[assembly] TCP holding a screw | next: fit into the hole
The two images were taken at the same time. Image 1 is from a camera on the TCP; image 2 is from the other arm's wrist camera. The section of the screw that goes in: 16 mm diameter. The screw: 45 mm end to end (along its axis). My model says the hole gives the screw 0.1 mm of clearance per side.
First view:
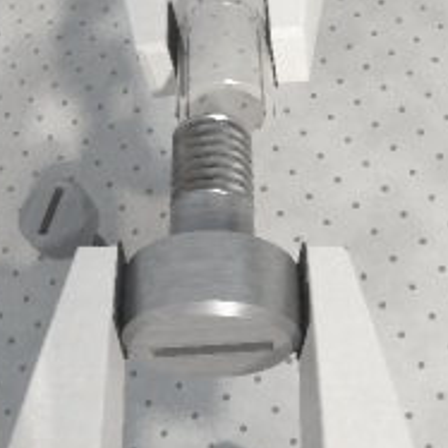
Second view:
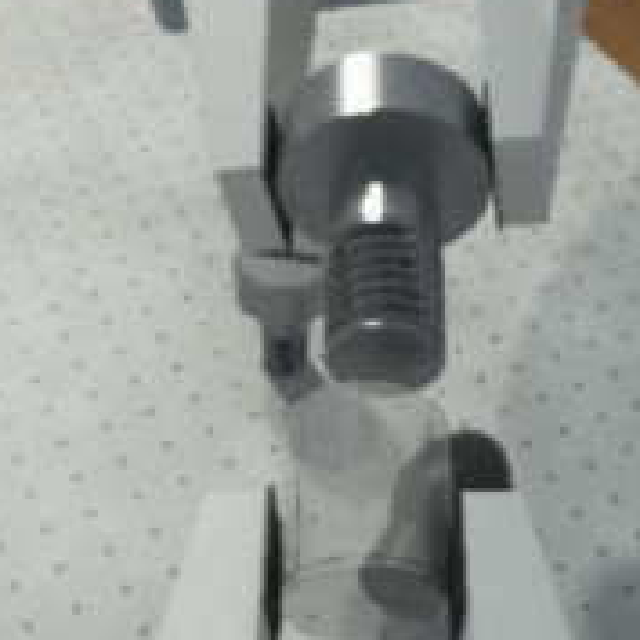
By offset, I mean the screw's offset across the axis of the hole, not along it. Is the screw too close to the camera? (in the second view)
Yes.
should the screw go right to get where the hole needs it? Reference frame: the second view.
no
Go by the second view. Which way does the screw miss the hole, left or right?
right
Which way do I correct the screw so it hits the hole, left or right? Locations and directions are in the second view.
left
